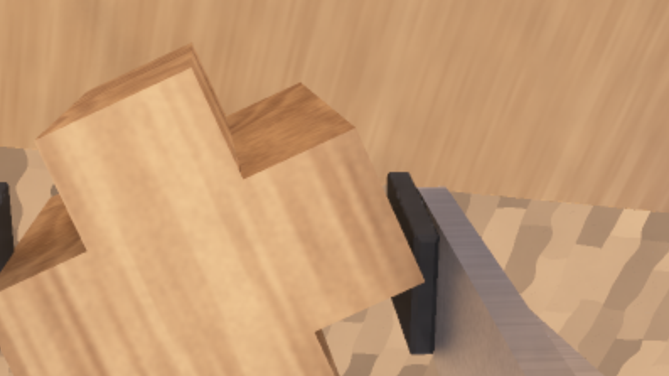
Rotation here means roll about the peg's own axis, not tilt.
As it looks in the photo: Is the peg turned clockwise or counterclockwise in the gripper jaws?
counterclockwise
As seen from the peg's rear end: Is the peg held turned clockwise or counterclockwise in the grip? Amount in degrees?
counterclockwise, 23°
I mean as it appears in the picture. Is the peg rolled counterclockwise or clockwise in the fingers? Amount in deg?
counterclockwise, 23°
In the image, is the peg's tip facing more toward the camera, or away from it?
away
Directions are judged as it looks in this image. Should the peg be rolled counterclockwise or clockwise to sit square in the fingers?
clockwise
